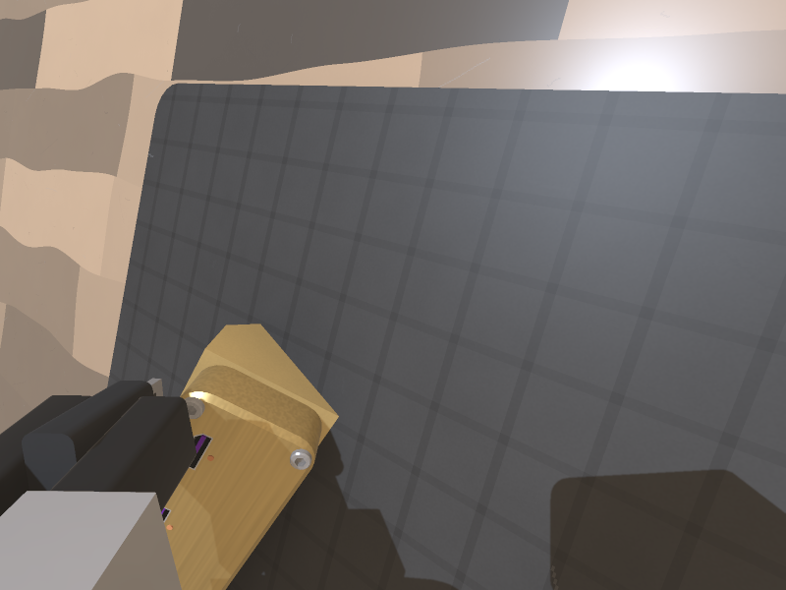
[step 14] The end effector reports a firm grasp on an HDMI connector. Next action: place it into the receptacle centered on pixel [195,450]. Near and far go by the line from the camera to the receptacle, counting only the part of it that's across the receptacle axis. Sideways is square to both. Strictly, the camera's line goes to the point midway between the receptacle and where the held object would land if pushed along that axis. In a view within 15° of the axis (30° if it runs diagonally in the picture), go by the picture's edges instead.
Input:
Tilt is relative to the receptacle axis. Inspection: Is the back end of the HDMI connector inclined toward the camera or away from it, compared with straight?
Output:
The back end is inclined 8° toward the camera.
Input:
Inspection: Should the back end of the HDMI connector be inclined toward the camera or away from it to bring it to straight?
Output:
The back end should be inclined 8° away from the camera.
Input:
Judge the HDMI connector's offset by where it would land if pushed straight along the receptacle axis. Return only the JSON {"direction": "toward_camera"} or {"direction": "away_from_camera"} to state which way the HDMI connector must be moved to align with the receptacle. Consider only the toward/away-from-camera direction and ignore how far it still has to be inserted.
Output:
{"direction": "away_from_camera"}
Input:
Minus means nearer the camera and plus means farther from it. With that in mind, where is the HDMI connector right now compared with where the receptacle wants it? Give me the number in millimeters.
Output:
-12 mm
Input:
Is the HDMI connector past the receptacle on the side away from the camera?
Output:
No
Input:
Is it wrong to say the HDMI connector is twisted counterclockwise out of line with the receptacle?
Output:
No
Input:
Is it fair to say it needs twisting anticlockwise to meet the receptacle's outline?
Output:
No
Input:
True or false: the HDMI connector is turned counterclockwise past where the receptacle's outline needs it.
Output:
True
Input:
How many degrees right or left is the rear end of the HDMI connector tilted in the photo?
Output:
7° left.
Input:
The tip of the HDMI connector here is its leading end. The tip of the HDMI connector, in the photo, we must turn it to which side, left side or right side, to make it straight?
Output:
left
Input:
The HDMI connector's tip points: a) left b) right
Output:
b
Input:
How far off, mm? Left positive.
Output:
18 mm
